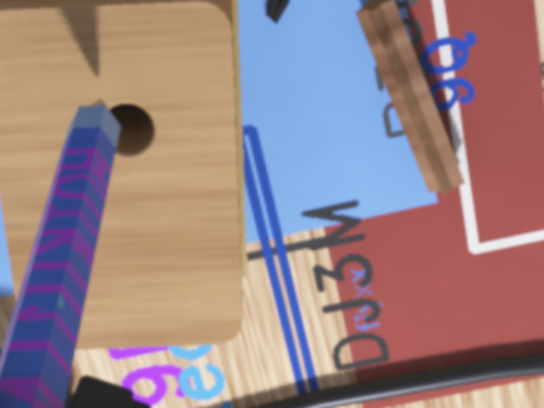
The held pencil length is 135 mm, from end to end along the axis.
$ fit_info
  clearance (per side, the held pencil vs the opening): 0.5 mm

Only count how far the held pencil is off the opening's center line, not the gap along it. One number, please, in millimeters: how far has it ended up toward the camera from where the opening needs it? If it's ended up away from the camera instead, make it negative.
+5.9 mm

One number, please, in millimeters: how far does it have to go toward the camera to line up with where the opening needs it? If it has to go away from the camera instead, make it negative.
-5.9 mm

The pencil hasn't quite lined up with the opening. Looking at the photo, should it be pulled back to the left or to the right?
It should be pulled back to the right.
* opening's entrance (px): (127, 129)
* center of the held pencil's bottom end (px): (101, 101)
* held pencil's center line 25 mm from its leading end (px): (88, 150)
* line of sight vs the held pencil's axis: 21°
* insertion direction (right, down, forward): [0.01, -0.54, 0.84]

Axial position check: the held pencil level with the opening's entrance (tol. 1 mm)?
no
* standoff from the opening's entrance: 0.37 cm
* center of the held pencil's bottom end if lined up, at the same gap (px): (126, 136)
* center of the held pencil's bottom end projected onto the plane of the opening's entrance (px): (102, 95)
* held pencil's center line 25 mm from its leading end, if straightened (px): (88, 150)
